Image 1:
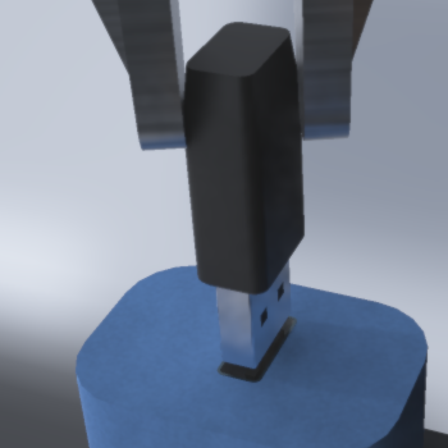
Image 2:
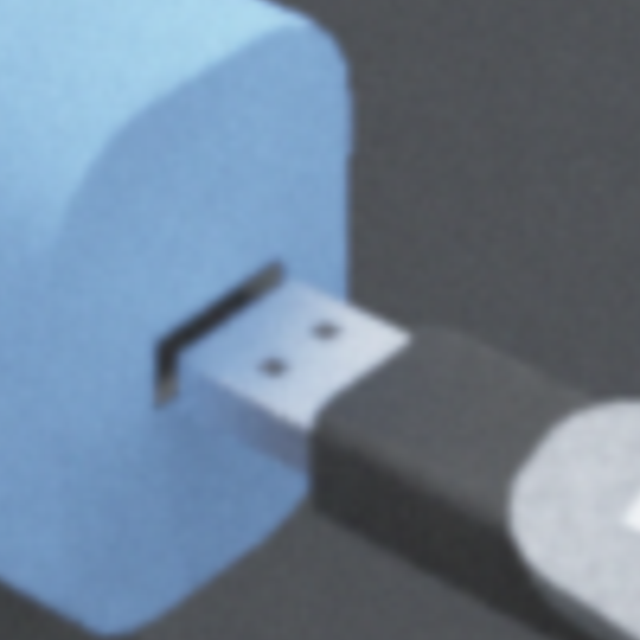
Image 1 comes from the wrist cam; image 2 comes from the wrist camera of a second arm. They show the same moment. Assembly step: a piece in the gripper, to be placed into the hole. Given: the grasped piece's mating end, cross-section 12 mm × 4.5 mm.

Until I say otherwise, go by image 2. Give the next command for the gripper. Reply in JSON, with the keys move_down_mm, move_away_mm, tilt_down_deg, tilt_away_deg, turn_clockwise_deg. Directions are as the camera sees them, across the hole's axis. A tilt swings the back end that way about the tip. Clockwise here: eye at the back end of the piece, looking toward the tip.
{"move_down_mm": -0.1, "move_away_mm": 0.0, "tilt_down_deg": 0, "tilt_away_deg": 0, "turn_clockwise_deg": 0}
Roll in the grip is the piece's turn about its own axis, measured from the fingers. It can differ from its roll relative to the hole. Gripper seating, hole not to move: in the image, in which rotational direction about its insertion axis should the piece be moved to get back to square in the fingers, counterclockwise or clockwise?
Counterclockwise
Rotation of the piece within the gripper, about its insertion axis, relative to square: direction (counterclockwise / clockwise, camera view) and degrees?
clockwise, 25.4°
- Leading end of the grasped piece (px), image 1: (257, 336)
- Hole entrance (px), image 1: (258, 345)
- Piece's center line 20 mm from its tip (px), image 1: (249, 201)
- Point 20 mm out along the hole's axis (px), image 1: (249, 211)
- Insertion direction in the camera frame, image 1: [0.04, 0.82, 0.57]
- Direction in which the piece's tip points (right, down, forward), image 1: [0.04, 0.82, 0.57]
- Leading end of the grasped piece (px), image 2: (235, 342)
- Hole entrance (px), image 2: (218, 332)
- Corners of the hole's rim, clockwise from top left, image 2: (155, 343), (280, 259), (279, 321), (157, 405)
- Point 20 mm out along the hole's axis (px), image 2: (450, 454)
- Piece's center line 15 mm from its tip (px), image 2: (408, 433)
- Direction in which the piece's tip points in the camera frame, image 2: [-0.79, -0.46, 0.40]
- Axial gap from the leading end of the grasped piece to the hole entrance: 2 mm
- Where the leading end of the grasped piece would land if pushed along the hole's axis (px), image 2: (217, 333)
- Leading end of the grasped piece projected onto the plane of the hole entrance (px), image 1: (258, 345)
